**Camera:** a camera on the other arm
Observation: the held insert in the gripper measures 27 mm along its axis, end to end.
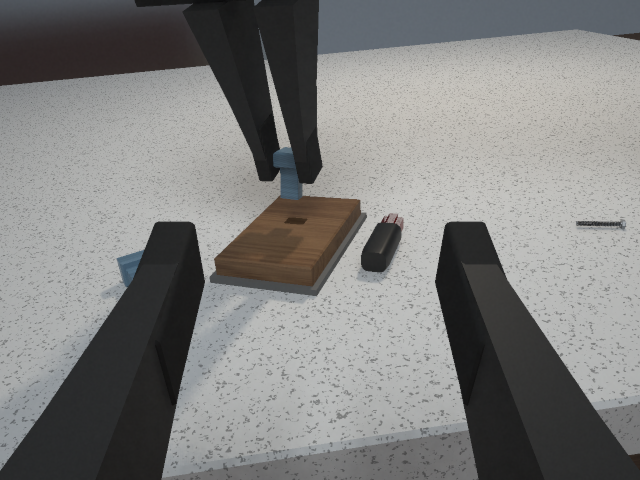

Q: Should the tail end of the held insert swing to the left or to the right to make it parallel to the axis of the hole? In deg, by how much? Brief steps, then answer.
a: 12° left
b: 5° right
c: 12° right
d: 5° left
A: Tip at (291, 197)
20 mm back along its center line: (291, 162)
If it were straight, that would be at (288, 163)
The difference has a component of 3.3 px to the right
At about 1.81 px/mm, that's 3.3 / 1.81 = 1.8 mm
Its tail end leans asin(1.8 / 20) = 5° that way, so its tip points to the left
=> d
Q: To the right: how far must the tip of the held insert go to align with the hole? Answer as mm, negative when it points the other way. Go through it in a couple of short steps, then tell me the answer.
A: Tip at (291, 197), hole at (295, 220)
Gap along the axis ≈ 15.9 mm
Pushed straight in, it lands at (294, 222)
Its miss has a component of 1.8 px to the left
Scale that way ≈ 1.72 px/mm
Offset = 1.8 / 1.72 = 1.0 mm
=> 1.0
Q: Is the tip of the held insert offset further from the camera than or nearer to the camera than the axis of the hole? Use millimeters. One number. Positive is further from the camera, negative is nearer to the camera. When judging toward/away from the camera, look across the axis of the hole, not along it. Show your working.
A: Tip at (291, 197), hole at (295, 220)
Gap along the axis ≈ 15.9 mm
Pushed straight in, it lands at (294, 222)
Its miss has a component of 1.5 px nearer to the camera
Scale that way ≈ 0.71 px/mm
Offset = 1.5 / 0.71 = 2.1 mm
=> -2.1
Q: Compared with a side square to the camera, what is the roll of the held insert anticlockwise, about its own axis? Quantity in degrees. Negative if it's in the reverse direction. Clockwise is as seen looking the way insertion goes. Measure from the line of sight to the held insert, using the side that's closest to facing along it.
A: -23
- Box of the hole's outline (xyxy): [283, 217, 308, 224]
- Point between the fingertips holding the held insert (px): (291, 173)
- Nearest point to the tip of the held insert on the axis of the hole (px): (293, 195)
